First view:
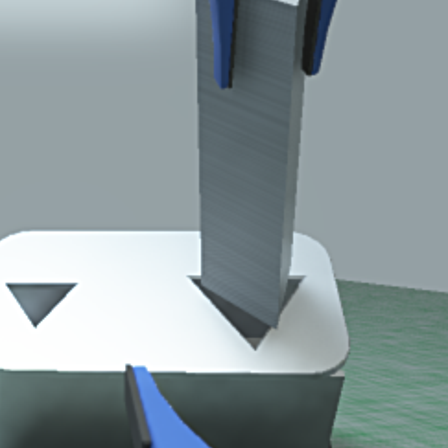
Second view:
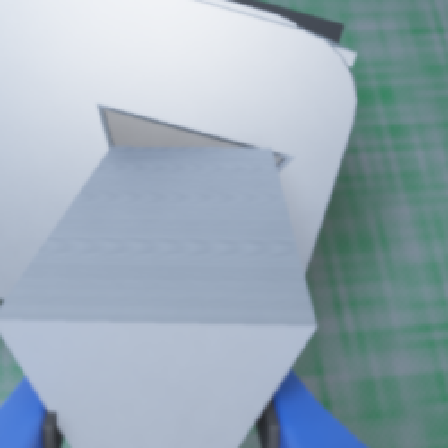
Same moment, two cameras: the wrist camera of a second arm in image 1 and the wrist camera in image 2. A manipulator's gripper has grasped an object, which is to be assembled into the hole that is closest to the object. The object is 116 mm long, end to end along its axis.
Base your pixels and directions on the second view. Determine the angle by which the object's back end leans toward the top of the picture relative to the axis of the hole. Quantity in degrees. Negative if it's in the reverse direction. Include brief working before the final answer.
Leading end at (190, 192)
50 mm back along its center line: (180, 252)
If it were straight, that would be at (197, 257)
The difference has a component of 4.5 px toward the top of the picture
At about 5.76 px/mm, that's 4.5 / 5.76 = 0.8 mm
Its back end leans asin(0.8 / 50) = 1° that way, so its leading end points toward the bottom of the picture
Answer: 1

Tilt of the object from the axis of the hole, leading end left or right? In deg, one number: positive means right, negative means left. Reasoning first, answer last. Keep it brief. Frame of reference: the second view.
Leading end at (190, 192)
50 mm back along its center line: (180, 252)
If it were straight, that would be at (197, 257)
The difference has a component of 16.9 px left
At about 5.98 px/mm, that's 16.9 / 5.98 = 2.8 mm
Its back end leans asin(2.8 / 50) = 3° that way, so its leading end points right
Answer: 3

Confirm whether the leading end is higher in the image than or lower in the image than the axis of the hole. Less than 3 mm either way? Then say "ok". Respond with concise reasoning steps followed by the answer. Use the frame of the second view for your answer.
Leading end at (190, 192), hole at (180, 186)
Gap along the axis ≈ 3.3 mm
Pushed straight in, it lands at (190, 189)
Its miss has a component of 2.7 px toward the bottom of the picture
Scale that way ≈ 4.52 px/mm
Offset = 2.7 / 4.52 = 0.6 mm
Answer: ok

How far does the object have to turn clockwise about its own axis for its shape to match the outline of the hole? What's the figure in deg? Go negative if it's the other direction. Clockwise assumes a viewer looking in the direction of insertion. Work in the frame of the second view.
15

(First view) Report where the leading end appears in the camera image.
(256, 292)

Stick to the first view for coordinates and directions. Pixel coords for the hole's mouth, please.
(248, 299)

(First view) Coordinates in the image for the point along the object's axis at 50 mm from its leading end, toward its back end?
(260, 178)

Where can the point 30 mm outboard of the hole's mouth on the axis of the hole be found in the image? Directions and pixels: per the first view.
(256, 234)

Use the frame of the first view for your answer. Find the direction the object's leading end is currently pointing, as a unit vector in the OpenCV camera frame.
[0.12, 0.74, 0.66]

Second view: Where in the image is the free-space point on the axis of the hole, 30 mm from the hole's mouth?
(182, 220)

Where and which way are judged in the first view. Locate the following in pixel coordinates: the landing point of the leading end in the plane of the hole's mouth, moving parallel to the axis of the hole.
(255, 299)
